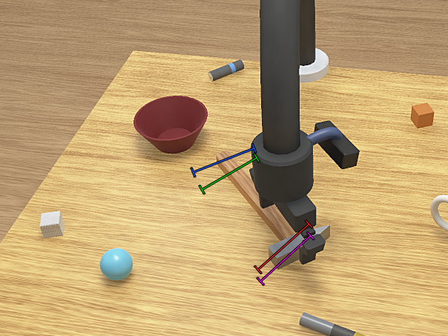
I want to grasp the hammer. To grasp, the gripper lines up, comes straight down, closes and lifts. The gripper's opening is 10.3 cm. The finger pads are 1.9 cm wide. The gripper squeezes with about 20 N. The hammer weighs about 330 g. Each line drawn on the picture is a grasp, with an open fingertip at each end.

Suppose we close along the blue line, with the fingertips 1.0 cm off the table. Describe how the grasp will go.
It swings in the fingers, since they grip too far from its center of mass.
